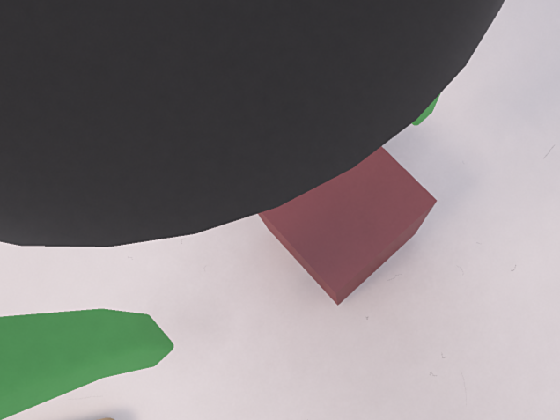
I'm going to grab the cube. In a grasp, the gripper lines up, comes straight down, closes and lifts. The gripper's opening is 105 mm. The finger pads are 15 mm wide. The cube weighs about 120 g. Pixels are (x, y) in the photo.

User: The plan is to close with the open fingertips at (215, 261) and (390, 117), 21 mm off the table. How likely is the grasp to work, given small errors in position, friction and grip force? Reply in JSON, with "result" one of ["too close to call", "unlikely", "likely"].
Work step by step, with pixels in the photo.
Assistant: Way in: clear.
The fingers overlap it by 31 mm from their tips.
Width at the pads: 51 mm
Once gripped, the pads press on it head-on.
Weight: about 120 g
Center of mass: (340, 216), 23 mm horizontally from the middle of where it's gripped
The pads can hold that.
Answer: {"result": "likely"}
